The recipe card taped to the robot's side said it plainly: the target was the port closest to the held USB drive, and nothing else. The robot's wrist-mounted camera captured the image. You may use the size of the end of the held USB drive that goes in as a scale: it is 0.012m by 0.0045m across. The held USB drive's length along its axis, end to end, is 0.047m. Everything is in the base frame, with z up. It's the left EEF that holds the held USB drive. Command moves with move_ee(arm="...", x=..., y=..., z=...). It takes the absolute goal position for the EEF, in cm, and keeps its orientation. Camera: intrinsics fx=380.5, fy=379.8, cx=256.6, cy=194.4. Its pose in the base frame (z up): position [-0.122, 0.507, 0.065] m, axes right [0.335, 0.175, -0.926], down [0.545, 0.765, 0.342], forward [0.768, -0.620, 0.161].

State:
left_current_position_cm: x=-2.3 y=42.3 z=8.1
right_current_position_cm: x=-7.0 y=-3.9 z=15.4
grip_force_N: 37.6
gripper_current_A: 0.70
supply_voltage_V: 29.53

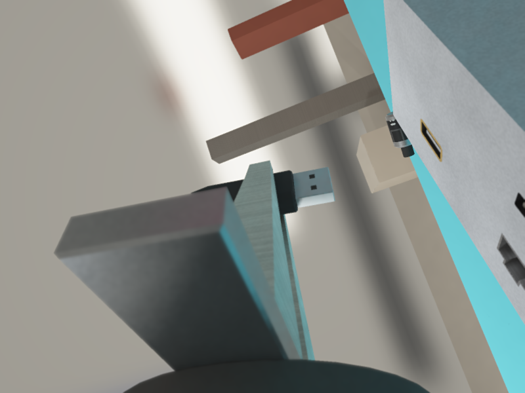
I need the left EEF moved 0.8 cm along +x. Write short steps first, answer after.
Now at x=-2.3 y=42.3 z=8.1
Move by x=0.8 y=0.0 z=0.0
x: -2.3 + 0.8 = -1.5
y: 42.3 + 0.0 = 42.3
z: 8.1 + 0.0 = 8.1
=> move_ee(arm="left", x=-1.5, y=42.3, z=8.1)
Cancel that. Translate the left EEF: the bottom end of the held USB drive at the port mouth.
move_ee(arm="left", x=-2.3, y=42.0, z=4.8)
